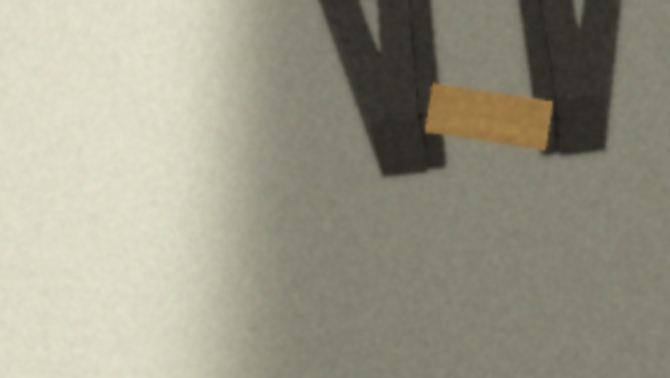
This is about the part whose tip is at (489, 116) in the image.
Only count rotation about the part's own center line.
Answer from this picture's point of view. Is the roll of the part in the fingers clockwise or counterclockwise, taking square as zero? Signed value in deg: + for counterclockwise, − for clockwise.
-15.6
